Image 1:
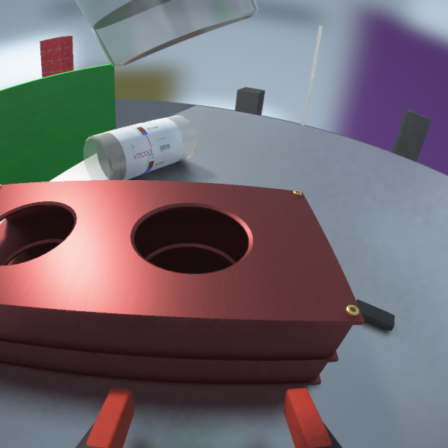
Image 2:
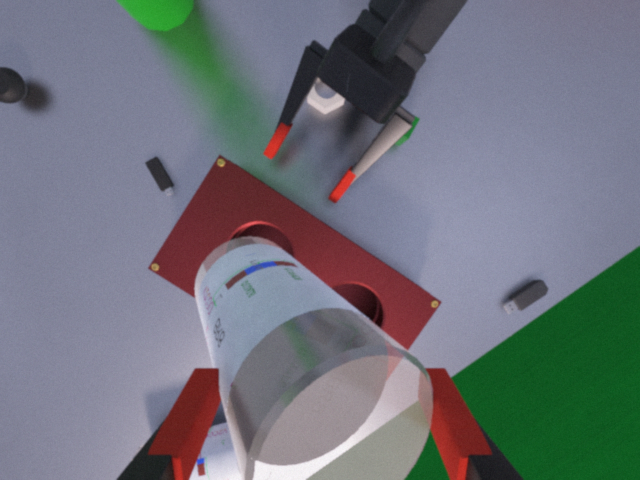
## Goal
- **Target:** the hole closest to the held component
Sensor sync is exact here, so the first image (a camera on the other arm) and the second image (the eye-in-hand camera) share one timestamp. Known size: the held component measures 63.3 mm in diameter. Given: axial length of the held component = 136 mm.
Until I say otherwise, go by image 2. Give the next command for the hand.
Swing the held component's back end 24° left and 9° toward the top of the picture, pivoting on its leading end. Move the held component 8 mm left and 2 mm toward the top of the picture. Then slide it straight in.
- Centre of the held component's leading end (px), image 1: (185, 37)
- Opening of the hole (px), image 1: (192, 232)
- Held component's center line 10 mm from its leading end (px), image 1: (175, 16)
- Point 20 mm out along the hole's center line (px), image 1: (193, 201)
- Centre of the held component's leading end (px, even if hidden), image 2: (246, 283)
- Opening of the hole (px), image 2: (259, 257)
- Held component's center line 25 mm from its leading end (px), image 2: (256, 299)
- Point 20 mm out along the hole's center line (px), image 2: (255, 261)
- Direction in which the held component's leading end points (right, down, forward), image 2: [-0.42, -0.24, 0.88]
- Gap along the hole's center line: 102 mm
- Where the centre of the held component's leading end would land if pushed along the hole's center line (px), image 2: (268, 260)
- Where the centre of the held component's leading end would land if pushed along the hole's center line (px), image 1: (177, 234)
